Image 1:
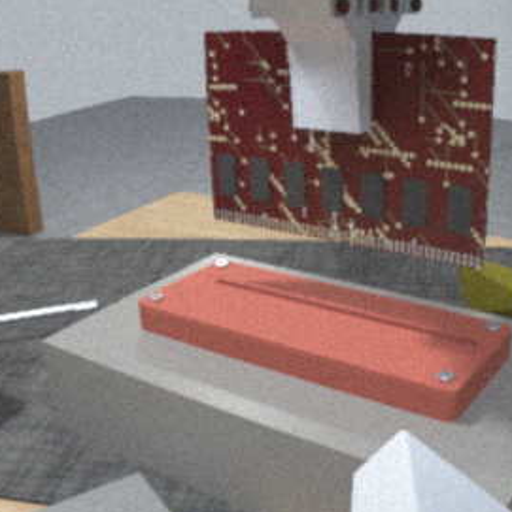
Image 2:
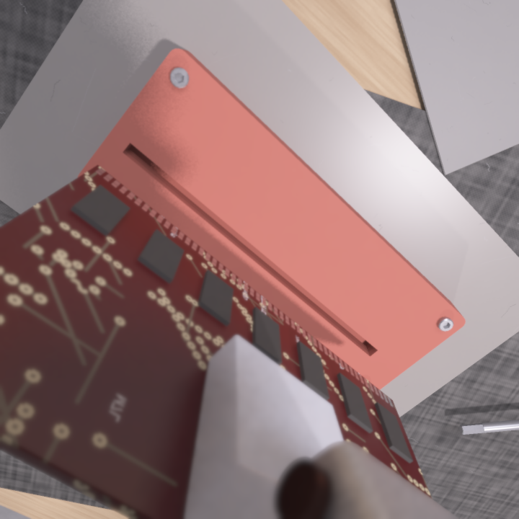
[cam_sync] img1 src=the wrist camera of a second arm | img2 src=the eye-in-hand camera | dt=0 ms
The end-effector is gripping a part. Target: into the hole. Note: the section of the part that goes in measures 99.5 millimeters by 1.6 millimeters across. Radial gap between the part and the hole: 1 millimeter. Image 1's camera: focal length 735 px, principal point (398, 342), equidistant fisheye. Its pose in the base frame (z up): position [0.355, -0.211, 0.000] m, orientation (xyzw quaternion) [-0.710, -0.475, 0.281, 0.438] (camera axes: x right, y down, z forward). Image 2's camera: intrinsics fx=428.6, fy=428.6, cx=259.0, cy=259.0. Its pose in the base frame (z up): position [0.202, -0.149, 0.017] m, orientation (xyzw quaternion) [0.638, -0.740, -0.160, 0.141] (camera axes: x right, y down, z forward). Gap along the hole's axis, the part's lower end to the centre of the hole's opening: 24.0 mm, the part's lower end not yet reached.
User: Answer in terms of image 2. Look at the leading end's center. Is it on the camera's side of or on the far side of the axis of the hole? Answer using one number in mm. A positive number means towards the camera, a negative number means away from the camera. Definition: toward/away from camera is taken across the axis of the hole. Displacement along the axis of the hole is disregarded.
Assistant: 0.7
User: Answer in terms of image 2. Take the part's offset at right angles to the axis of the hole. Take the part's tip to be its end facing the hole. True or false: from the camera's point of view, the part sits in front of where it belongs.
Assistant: True
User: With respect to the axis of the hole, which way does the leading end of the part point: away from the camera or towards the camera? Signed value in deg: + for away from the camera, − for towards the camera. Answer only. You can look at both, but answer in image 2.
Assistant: 0
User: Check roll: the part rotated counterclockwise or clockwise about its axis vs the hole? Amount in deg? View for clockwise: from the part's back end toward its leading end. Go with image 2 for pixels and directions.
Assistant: 0°
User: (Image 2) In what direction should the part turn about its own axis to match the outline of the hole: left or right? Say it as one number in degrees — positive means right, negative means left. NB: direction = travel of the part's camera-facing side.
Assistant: 0
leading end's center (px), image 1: (335, 240)
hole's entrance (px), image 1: (334, 308)
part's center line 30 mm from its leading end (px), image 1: (333, 147)
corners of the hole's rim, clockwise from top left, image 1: (215, 282), (221, 279), (477, 341), (473, 345)
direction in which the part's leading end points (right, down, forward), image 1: [-0.02, 0.89, 0.46]
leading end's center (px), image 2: (262, 299)
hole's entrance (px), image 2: (263, 261)
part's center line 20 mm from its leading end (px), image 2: (263, 347)
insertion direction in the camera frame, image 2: [0.00, -0.42, 0.91]
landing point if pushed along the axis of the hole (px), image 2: (261, 260)
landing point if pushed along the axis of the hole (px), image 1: (336, 309)
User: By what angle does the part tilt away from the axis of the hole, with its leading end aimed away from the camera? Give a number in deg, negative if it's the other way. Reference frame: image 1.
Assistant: 0
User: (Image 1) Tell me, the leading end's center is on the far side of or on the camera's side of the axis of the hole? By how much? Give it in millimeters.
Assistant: camera's side, 0.5 mm
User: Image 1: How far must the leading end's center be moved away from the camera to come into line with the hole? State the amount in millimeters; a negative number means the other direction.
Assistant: 0.5
